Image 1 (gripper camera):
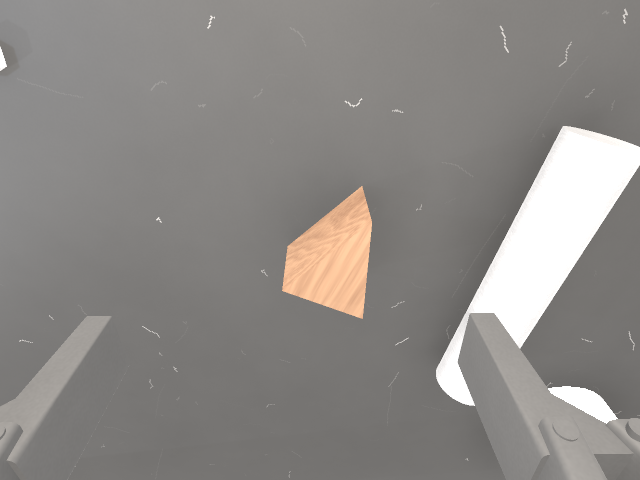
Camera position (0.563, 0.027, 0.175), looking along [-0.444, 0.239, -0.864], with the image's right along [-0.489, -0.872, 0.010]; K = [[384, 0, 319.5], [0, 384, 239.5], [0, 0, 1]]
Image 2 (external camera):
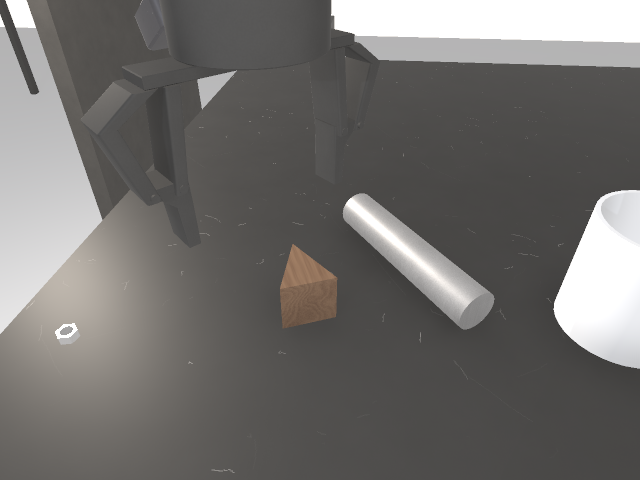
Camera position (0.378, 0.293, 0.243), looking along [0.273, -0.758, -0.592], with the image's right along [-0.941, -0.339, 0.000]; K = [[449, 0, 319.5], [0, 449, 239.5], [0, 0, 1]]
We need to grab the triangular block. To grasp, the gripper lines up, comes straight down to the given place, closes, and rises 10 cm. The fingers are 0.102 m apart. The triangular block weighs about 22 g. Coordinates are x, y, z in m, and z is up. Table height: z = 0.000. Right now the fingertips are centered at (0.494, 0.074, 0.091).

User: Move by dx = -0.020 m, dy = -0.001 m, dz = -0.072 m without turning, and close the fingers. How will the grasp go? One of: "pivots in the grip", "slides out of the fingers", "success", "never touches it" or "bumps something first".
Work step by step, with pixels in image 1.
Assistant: Open fingertips: (217, 257) and (428, 255)
Their height above the table: 0.019 m
Way in: clear.
The fingers overlap it by 0.020 m from their tips.
Width at the pads: 0.037 m
Once gripped, the pads press on it head-on.
Weight: about 22 g
Center of mass: (336, 256), 0.005 m horizontally from the middle of where it's gripped
The pads can hold that.
Answer: success

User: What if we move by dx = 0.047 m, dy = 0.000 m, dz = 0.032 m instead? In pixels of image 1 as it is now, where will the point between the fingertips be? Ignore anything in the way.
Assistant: (141, 304)

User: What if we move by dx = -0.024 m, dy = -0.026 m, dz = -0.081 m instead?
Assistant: (371, 232)
